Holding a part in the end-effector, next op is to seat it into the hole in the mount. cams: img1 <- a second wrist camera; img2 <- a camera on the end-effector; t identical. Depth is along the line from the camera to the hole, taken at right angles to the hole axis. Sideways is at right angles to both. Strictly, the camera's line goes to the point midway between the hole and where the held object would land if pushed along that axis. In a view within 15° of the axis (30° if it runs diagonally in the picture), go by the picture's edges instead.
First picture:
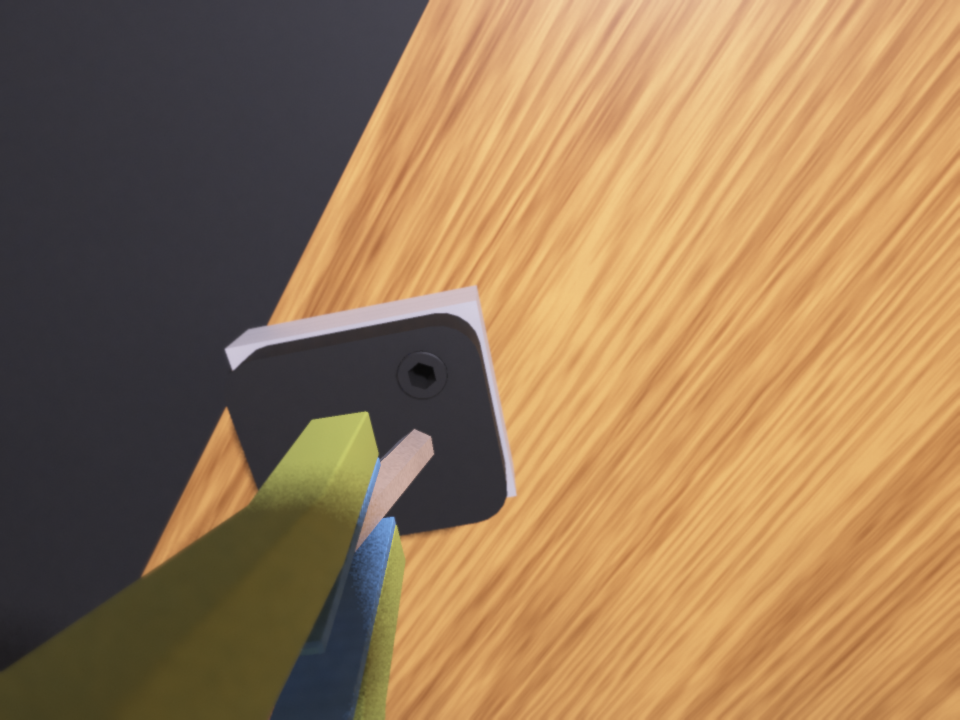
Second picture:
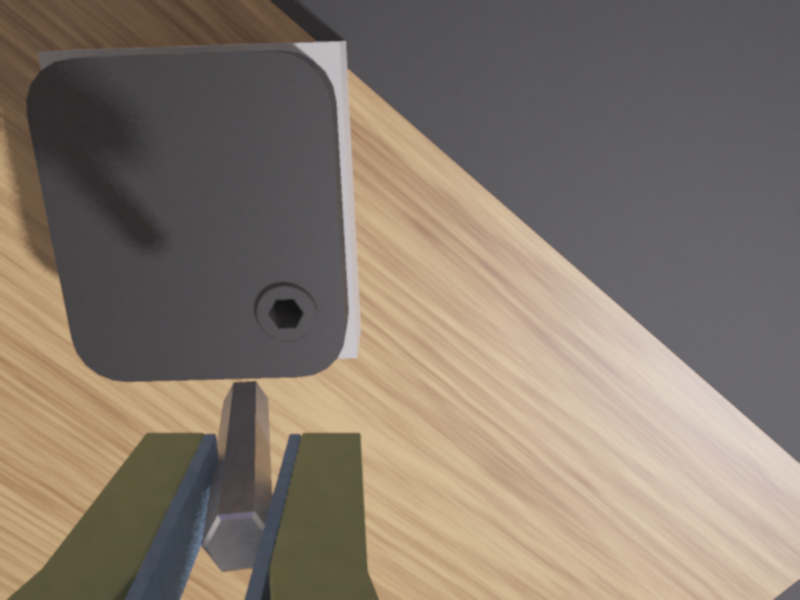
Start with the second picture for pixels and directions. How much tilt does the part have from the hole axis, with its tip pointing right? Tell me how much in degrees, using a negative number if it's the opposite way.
-5.9

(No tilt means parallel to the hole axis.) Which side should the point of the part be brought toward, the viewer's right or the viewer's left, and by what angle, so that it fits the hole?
The viewer's right, 5.9°

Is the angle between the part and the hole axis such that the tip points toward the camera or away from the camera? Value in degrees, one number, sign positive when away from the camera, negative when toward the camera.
+13.3

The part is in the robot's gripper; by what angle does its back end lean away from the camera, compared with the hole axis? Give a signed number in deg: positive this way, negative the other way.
-13.3

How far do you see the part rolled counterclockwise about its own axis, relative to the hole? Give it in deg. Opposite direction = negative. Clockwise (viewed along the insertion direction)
-1.8

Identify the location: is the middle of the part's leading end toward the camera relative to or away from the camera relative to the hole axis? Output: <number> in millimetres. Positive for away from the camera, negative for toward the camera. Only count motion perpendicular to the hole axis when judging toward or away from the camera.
+2.7
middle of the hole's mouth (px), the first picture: [422, 376]
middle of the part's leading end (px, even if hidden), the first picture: [417, 445]
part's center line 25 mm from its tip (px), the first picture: [375, 492]
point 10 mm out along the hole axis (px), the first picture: [418, 390]
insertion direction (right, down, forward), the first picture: [0.00, -0.35, 0.94]
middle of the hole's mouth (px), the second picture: [286, 314]
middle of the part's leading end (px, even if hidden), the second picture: [245, 399]
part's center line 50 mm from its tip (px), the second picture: [238, 535]
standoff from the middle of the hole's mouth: 36.3 mm
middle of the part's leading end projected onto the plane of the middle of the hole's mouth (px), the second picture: [277, 322]
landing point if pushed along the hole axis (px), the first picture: [431, 381]
